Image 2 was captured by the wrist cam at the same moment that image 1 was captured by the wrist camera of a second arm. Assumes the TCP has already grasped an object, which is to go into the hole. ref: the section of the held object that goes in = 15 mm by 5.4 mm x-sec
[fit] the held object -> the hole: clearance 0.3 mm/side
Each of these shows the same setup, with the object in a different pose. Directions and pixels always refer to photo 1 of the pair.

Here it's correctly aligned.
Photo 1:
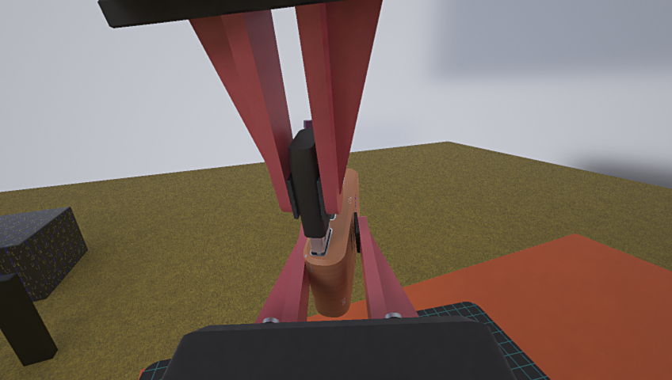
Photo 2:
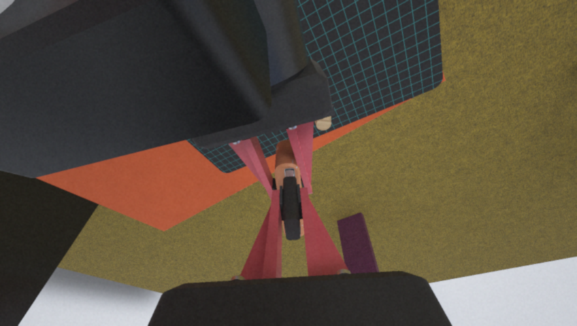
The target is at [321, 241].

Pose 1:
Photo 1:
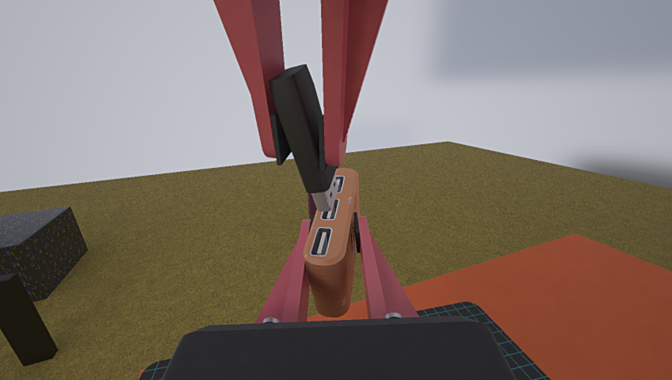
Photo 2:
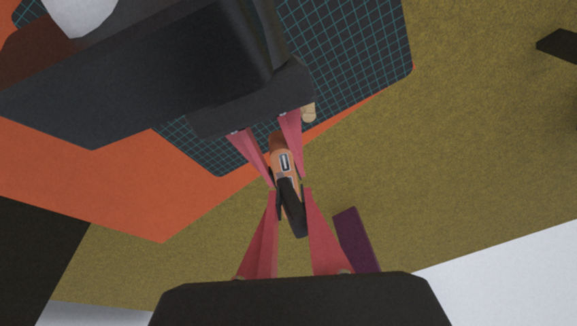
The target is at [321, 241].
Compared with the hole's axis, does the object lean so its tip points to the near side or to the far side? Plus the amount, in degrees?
2° to the near side
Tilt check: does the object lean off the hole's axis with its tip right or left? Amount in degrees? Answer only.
9° right
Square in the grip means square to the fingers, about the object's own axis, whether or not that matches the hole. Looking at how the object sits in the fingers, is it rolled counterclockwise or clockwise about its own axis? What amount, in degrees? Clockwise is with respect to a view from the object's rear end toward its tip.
2° counterclockwise
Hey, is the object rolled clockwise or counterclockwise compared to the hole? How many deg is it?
2° clockwise
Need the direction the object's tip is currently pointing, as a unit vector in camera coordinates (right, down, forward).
[0.25, 0.81, 0.53]

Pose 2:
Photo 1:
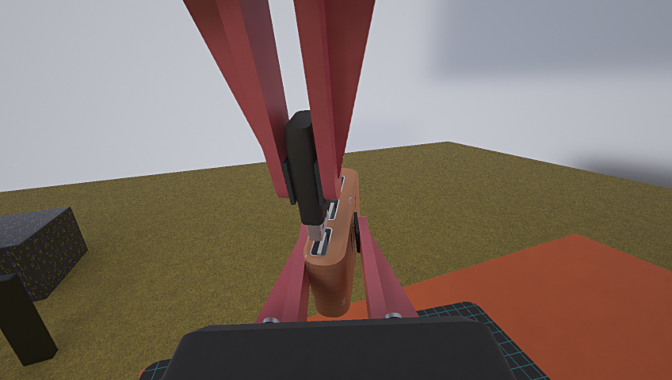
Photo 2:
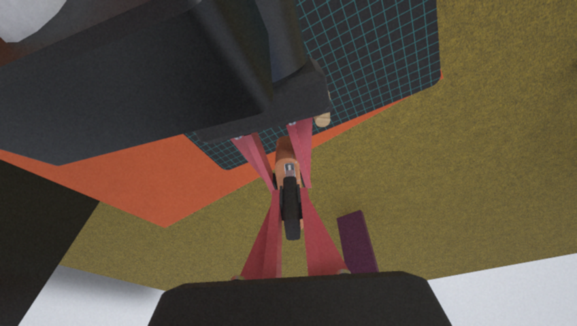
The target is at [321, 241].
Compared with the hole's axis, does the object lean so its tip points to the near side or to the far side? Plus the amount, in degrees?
0°
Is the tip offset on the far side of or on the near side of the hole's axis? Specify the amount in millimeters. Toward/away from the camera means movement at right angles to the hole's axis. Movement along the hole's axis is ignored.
0.0 mm
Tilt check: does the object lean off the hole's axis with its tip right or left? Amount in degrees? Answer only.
0°
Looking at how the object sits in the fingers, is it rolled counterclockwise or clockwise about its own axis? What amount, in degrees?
0°
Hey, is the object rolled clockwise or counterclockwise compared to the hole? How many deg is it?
0°
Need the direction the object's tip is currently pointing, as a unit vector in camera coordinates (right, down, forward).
[0.10, 0.82, 0.57]

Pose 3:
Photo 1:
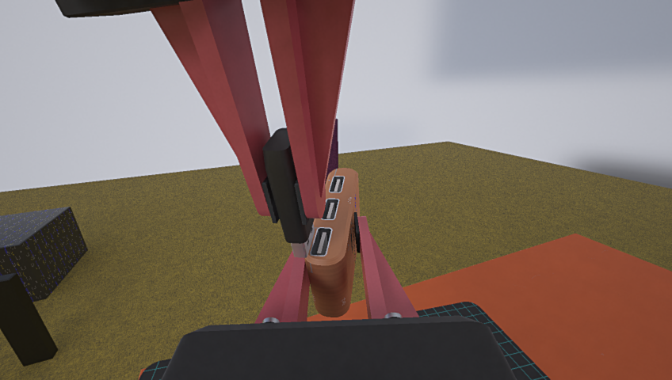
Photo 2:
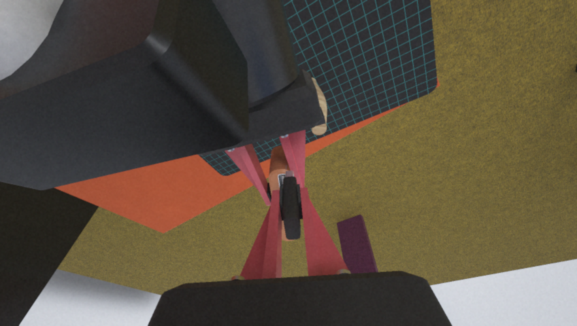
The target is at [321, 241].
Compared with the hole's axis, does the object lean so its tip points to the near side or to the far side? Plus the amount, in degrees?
1° to the far side
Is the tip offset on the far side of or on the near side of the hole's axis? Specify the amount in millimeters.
3.4 mm to the near side
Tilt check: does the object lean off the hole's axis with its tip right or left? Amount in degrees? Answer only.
0°
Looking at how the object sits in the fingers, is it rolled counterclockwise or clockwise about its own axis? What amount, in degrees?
1° counterclockwise
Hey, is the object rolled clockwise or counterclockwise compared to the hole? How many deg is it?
1° counterclockwise
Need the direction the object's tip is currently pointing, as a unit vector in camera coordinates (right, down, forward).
[0.10, 0.80, 0.59]

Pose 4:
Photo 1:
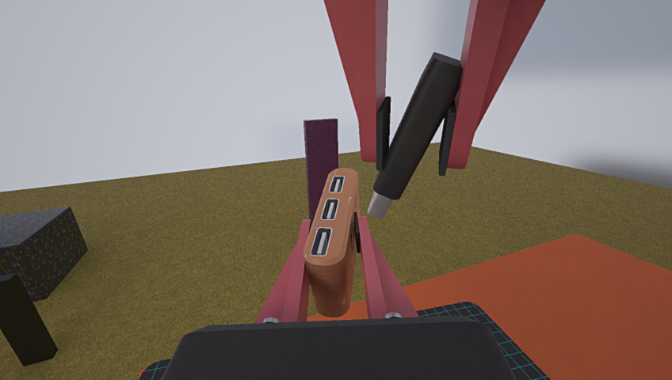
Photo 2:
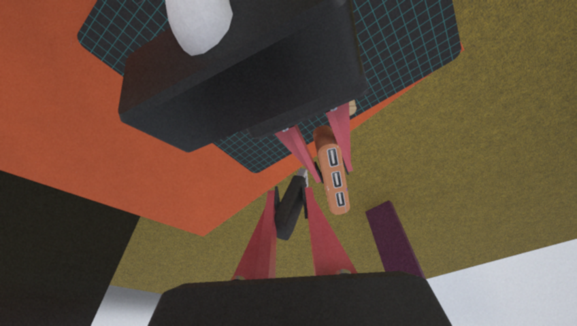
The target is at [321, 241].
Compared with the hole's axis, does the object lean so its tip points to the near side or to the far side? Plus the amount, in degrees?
3° to the far side
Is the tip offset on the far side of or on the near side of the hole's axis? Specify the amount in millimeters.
9.1 mm to the near side
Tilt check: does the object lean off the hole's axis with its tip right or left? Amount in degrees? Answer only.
20° left
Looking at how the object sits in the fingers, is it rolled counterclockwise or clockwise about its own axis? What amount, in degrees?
1° counterclockwise
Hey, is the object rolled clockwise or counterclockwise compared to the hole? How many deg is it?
9° clockwise
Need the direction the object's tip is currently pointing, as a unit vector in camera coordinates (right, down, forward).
[-0.25, 0.77, 0.59]

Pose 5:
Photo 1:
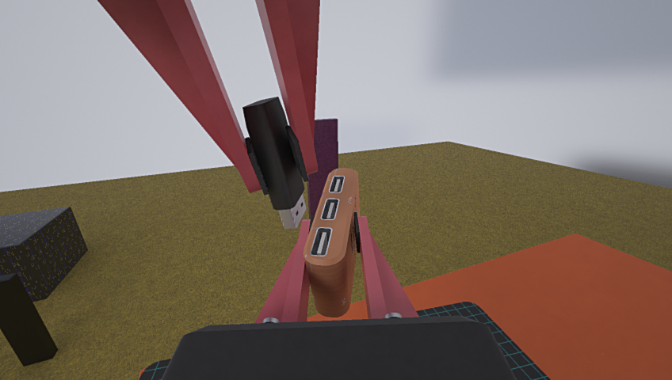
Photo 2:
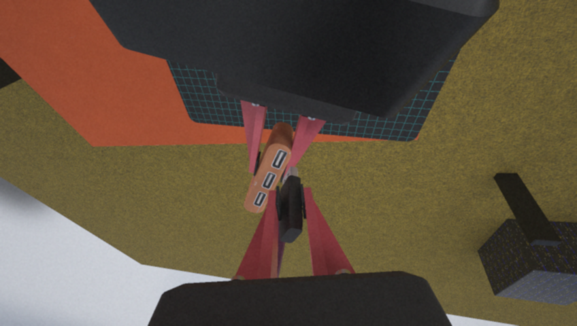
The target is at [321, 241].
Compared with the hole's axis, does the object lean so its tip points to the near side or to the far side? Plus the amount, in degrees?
10° to the near side
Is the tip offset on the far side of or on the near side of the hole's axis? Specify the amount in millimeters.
3.2 mm to the far side
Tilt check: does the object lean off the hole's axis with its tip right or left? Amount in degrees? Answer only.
4° right
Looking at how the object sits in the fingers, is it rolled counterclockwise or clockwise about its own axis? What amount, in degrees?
28° clockwise
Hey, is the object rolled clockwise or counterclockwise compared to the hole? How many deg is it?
0°
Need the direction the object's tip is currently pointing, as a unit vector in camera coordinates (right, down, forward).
[0.20, 0.88, 0.42]
